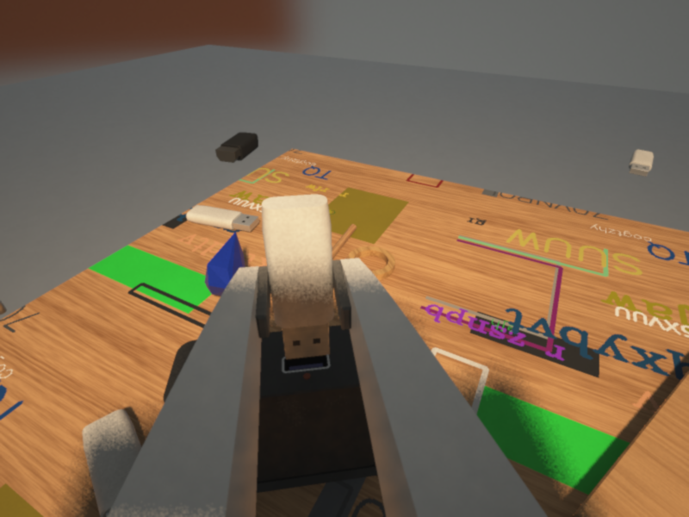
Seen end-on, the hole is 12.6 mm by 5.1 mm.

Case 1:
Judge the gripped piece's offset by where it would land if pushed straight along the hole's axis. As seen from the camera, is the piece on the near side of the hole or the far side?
near
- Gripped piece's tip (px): (307,351)
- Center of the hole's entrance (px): (305,362)
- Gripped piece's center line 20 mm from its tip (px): (302,293)
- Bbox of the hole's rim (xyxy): [283, 353, 328, 371]
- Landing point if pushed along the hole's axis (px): (309,370)
